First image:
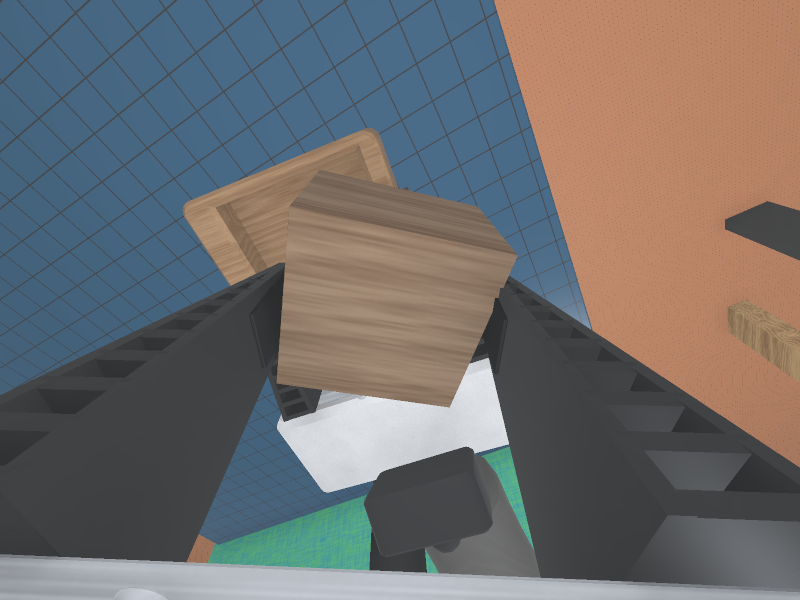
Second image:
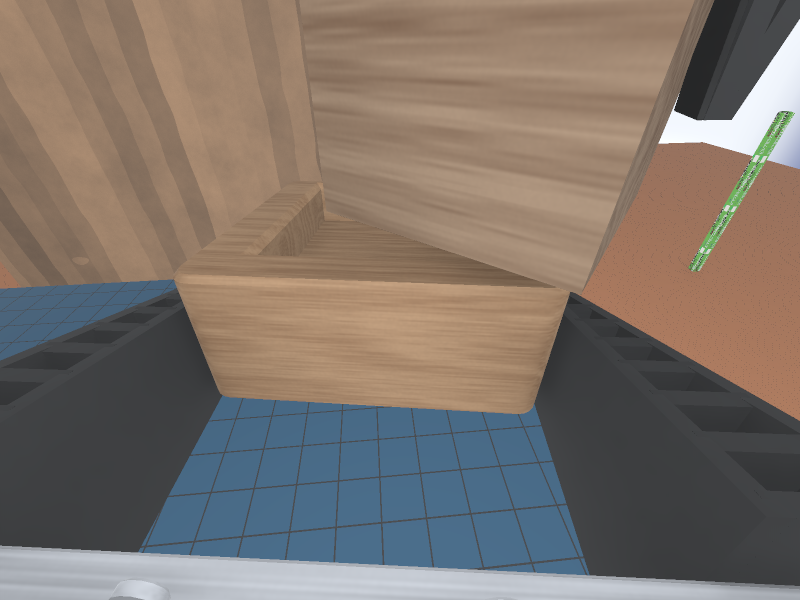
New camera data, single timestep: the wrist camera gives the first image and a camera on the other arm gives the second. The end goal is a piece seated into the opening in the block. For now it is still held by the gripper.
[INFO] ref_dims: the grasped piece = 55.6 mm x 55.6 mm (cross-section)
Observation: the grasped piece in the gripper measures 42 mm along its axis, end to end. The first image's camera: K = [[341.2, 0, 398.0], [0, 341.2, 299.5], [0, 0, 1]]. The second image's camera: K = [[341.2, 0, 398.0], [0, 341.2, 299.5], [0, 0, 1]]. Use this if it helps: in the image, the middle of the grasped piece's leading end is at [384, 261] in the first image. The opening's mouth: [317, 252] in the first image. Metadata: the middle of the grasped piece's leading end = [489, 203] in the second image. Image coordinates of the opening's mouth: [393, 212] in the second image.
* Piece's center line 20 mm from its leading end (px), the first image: [384, 286]
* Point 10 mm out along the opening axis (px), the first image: [312, 261]
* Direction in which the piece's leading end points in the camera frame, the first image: [-0.04, -0.52, 0.85]
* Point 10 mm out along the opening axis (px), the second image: [393, 175]
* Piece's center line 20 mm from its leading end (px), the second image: [504, 110]
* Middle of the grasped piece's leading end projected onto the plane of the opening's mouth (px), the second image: [486, 227]
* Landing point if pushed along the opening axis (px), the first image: [384, 255]

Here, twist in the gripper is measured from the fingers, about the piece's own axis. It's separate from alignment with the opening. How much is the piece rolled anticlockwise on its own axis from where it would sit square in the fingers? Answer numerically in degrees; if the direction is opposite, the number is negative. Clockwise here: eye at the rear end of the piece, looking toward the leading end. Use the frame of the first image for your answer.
-13

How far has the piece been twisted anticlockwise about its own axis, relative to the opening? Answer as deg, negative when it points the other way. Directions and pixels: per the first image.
-33

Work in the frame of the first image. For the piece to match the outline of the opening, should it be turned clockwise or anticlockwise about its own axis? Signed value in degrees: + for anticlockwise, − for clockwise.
+33

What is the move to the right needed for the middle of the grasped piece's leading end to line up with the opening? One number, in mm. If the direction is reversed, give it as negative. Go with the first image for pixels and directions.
-25.6

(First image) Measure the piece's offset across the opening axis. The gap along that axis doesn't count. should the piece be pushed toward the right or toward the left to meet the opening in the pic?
toward the left

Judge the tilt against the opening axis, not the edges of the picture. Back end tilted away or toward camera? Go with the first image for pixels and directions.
away

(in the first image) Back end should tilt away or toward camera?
toward

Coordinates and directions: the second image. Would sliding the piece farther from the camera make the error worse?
No

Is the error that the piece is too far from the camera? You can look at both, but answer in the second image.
No
